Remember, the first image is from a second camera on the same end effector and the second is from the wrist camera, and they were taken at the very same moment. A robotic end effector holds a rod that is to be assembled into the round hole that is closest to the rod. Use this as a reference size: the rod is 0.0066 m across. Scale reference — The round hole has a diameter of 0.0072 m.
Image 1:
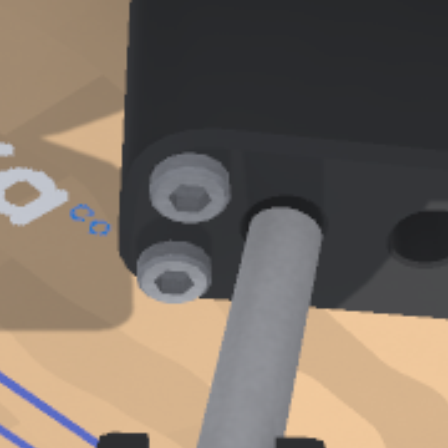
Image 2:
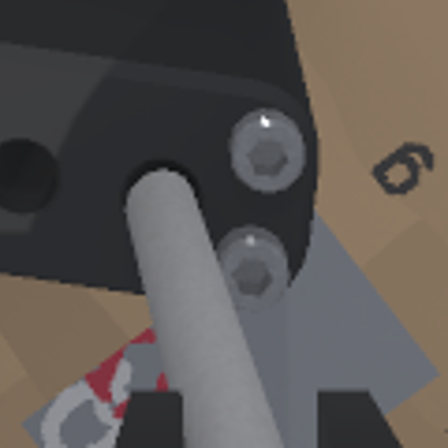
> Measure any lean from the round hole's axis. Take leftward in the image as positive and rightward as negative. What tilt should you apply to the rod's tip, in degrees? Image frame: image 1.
12°
